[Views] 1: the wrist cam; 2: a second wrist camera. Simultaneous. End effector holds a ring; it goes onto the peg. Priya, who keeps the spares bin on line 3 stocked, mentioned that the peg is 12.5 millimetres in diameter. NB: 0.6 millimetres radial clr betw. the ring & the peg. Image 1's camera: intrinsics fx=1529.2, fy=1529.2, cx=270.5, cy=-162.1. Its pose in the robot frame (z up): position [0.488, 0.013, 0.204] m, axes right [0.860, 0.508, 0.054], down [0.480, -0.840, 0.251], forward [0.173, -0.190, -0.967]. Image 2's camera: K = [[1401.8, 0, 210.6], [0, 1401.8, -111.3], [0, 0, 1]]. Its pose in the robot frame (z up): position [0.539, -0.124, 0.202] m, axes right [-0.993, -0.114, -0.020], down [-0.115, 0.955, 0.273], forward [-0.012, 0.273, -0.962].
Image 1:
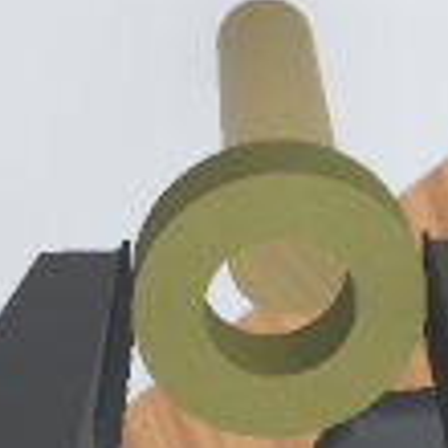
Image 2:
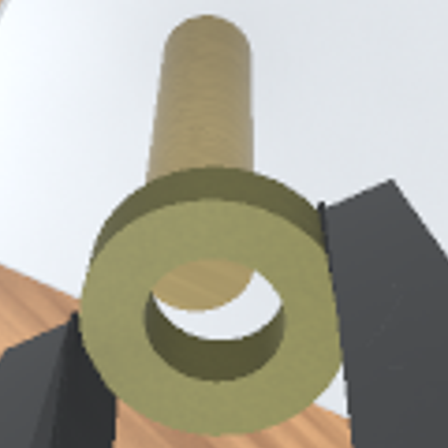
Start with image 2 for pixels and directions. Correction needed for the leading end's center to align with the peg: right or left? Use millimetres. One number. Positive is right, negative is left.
-2.4
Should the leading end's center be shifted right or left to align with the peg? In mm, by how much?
2.4 mm left
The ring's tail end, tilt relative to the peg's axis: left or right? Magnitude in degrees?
2° left
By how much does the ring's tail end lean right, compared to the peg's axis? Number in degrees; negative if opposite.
-2
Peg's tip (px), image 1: (293, 257)
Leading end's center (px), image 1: (273, 268)
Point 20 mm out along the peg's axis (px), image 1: (309, 381)
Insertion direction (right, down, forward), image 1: [-0.05, -0.25, 0.97]
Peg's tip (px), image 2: (195, 258)
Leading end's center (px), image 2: (218, 281)
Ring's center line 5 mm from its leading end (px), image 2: (215, 310)
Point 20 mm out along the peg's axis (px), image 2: (188, 375)
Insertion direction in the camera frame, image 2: [0.02, -0.27, 0.96]
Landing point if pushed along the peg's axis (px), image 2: (218, 260)
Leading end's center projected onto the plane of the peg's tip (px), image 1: (270, 246)
